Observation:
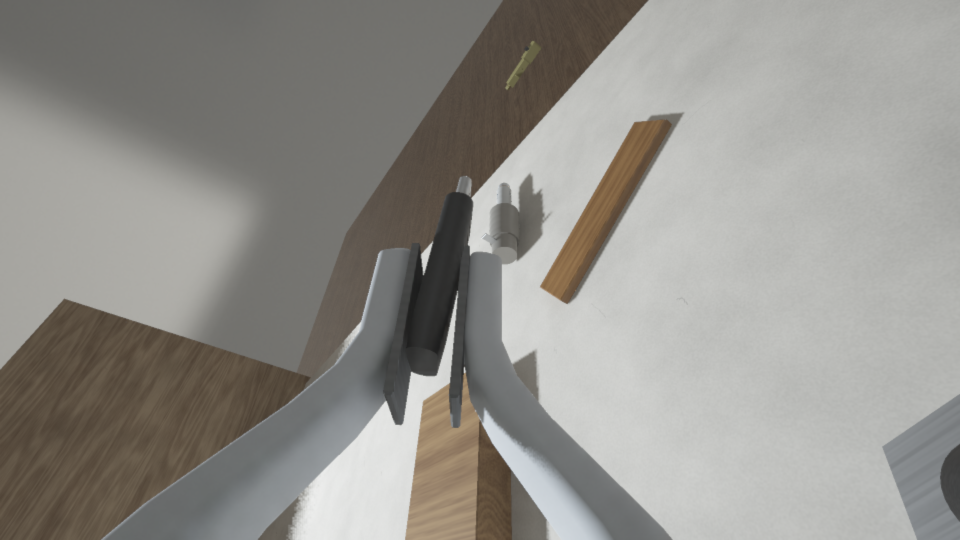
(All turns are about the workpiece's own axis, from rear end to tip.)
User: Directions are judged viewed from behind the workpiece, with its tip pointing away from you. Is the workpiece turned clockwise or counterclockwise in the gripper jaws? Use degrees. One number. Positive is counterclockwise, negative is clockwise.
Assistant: -4

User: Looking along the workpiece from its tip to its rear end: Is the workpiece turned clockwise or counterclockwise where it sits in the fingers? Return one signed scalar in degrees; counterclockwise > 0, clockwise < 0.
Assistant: 4
